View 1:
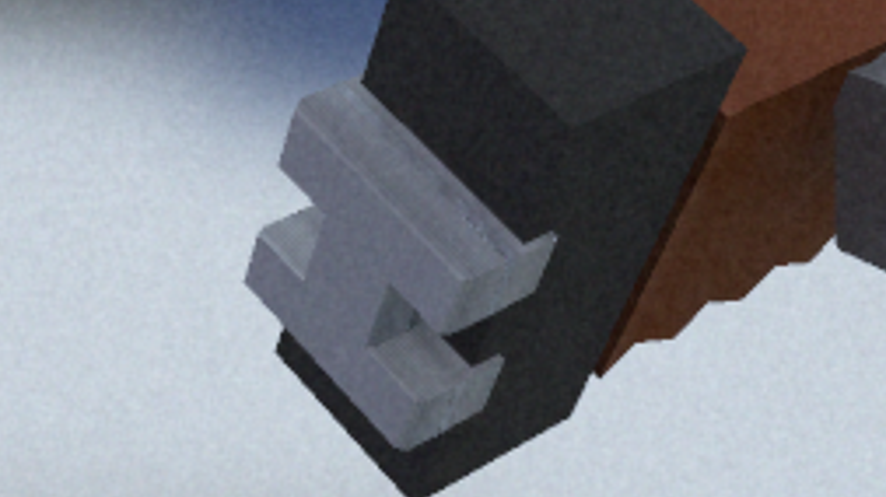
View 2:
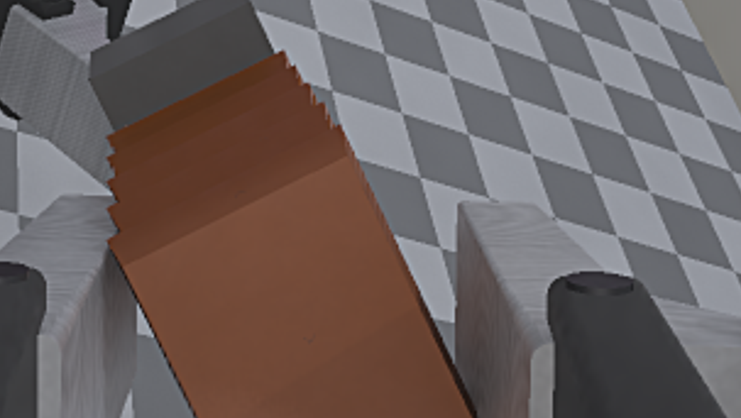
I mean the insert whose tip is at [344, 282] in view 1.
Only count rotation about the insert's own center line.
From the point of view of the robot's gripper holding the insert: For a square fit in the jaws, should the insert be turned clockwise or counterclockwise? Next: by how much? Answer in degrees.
clockwise, 26°
